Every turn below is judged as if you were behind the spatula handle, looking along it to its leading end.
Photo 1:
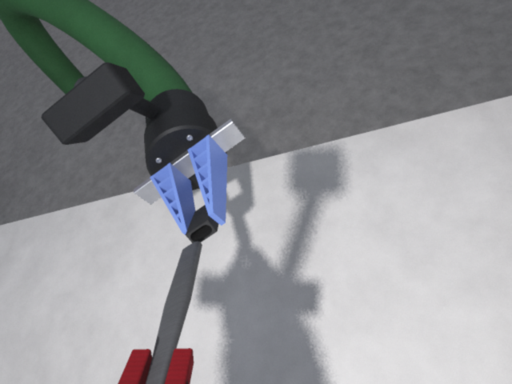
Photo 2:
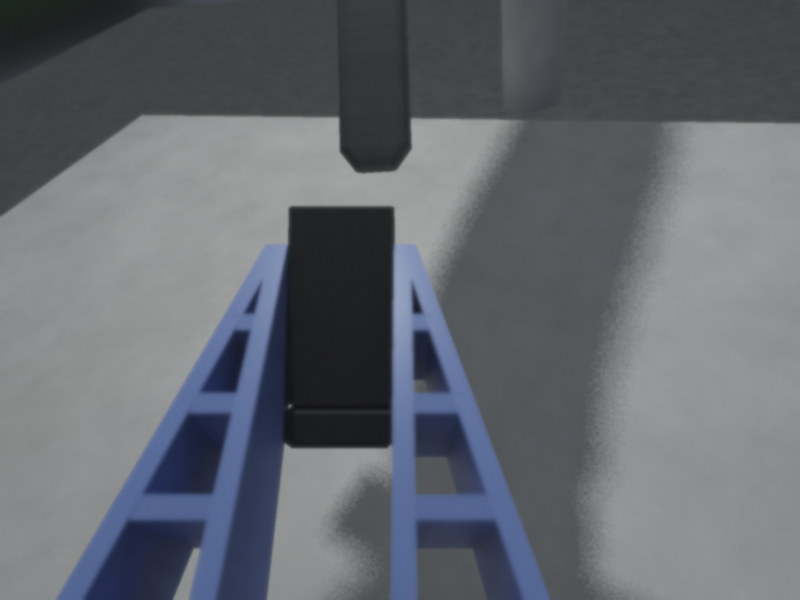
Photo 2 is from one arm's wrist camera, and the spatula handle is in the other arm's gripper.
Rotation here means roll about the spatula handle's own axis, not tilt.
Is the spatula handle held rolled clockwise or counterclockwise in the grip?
Counterclockwise
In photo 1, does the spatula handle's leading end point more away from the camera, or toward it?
Away
